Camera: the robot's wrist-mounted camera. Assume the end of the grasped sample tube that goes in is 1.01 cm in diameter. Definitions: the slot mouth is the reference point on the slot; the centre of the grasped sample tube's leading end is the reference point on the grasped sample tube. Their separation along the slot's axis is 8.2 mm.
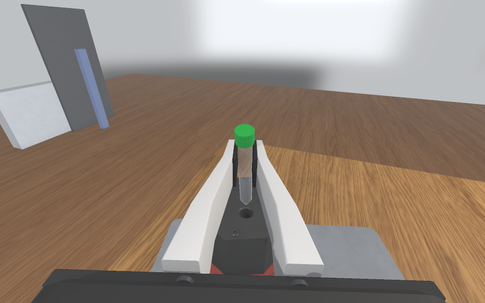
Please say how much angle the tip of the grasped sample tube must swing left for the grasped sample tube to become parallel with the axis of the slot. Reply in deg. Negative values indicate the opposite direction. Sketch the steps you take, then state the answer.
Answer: Tip at (246, 203)
50 mm back along its center line: (245, 166)
If it were straight, that would be at (247, 155)
The difference has a component of 2.0 px left
At about 1.33 px/mm, that's 2.0 / 1.33 = 1.5 mm
Its back end leans asin(1.5 / 50) = 2° that way, so its tip points right
Answer: 2
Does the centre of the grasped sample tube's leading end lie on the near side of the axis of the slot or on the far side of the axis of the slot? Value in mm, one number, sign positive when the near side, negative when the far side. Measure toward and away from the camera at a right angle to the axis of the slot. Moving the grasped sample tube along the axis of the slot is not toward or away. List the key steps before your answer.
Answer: Tip at (246, 203), slot at (245, 212)
Gap along the axis ≈ 8.2 mm
Pushed straight in, it lands at (245, 210)
Its miss has a component of 2.0 px to the far side
Scale that way ≈ 0.81 px/mm
Offset = 2.0 / 0.81 = 2.5 mm
Answer: -2.5
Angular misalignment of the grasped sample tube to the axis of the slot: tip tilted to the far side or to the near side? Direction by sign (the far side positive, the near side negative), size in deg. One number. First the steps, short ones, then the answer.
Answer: If it were straight, the grasped sample tube would be seen about 47° from end-on
It's seen about 32° from end-on
Its back end leans 47 - 32 = 15° to the near side, so its tip points to the far side
Answer: 15
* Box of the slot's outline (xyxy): [239, 207, 252, 217]
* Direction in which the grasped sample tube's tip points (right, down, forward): [0.02, 0.71, 0.70]
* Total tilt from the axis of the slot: 16°
